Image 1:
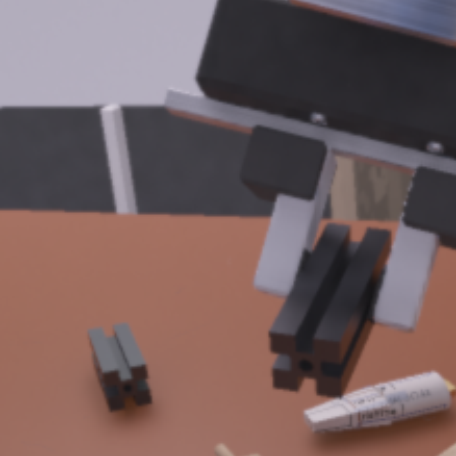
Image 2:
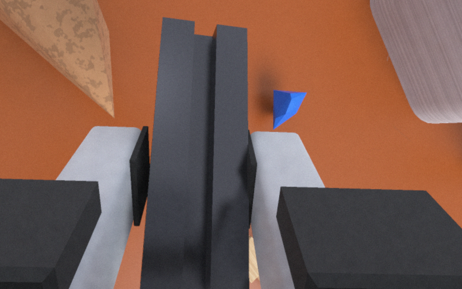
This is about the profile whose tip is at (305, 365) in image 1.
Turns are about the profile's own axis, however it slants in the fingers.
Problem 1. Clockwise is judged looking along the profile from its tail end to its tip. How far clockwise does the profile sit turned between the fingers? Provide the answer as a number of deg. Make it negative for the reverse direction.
9
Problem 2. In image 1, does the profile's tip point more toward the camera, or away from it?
Toward
